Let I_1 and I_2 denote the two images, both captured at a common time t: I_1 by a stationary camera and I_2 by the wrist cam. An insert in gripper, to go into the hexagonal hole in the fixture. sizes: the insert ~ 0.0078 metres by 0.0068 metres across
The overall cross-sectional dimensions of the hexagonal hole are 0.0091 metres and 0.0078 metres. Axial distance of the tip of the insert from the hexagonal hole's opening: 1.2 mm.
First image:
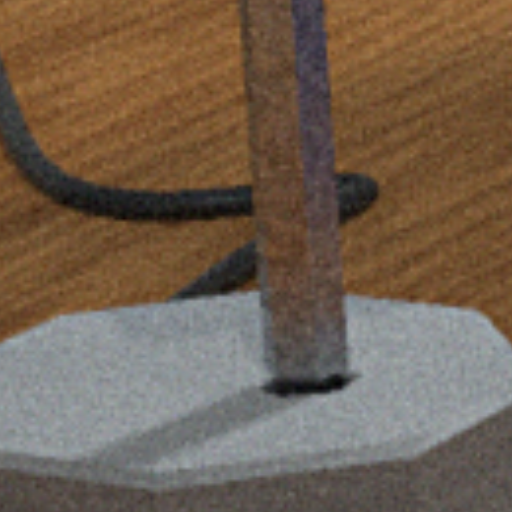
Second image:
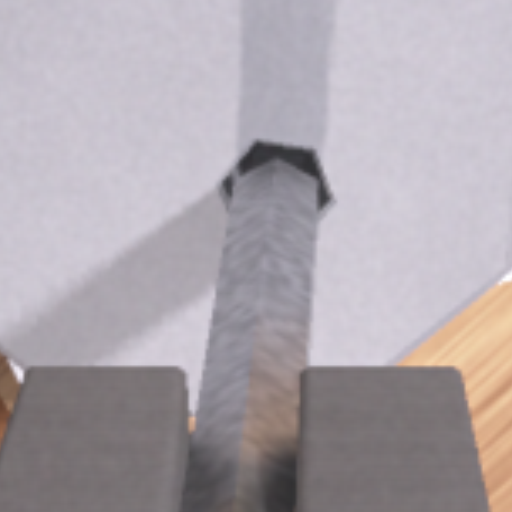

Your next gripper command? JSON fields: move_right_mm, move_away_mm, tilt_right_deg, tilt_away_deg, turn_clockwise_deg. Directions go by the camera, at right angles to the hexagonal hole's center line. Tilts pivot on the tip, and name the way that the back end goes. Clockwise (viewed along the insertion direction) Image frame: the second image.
{"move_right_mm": -0.2, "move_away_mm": -0.3, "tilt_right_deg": 0, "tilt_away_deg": 0, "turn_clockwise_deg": -20}
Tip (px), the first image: x=307, y=368
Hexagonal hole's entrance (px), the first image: x=305, y=380
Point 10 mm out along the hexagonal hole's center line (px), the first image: x=298, y=273
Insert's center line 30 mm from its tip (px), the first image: x=283, y=42
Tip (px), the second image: x=276, y=202
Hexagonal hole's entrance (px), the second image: x=275, y=192
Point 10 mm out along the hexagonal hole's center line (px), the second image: x=269, y=244
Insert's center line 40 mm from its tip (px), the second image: x=247, y=461
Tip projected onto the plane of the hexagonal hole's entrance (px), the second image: x=277, y=196
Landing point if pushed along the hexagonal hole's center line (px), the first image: x=308, y=381
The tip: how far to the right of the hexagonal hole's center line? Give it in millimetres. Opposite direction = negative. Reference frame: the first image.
+0.2
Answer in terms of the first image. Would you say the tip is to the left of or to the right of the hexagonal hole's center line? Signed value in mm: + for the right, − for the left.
+0.2
